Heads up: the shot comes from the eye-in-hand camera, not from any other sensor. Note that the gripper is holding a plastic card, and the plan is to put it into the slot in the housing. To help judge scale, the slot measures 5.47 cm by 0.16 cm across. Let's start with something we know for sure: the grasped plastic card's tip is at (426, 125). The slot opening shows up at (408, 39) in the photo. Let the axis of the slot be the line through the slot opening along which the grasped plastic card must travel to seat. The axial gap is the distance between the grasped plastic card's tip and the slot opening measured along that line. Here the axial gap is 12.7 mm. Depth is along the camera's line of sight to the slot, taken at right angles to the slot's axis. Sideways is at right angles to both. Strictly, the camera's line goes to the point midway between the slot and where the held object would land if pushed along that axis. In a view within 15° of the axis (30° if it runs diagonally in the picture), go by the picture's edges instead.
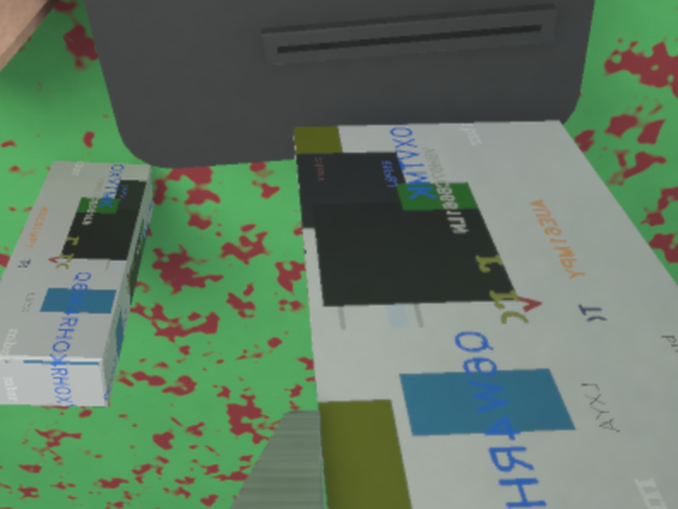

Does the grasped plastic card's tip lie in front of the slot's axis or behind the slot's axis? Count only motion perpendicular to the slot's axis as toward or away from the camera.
Behind
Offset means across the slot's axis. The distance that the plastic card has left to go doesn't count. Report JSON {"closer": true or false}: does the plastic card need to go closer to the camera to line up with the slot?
{"closer": true}
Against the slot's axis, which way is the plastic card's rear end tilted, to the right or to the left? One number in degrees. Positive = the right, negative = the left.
2
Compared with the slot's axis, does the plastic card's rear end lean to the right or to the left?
Right
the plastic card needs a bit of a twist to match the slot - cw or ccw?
ccw
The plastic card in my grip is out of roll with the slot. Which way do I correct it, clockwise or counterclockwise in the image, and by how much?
Counterclockwise, by 5°.
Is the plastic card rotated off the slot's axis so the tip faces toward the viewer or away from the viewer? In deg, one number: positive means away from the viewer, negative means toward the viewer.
1
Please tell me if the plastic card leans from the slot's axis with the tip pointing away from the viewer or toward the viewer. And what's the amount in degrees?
Away, 1°
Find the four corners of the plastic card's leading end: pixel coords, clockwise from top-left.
(300, 126), (552, 120), (551, 124), (300, 130)
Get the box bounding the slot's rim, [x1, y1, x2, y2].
[280, 24, 538, 53]
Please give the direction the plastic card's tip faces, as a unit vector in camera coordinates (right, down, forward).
[-0.04, -0.50, 0.87]
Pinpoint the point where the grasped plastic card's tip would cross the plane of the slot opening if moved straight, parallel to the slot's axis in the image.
(416, 92)
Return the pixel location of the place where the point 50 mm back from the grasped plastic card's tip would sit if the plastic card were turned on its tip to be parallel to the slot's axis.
(491, 329)
